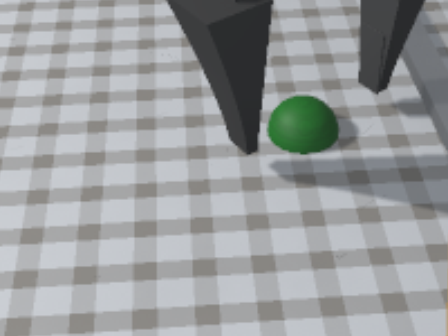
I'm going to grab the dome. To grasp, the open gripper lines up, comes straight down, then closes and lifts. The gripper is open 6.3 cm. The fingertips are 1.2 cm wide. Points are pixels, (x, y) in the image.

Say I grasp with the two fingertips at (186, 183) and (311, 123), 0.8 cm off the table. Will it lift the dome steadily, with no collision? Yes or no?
No
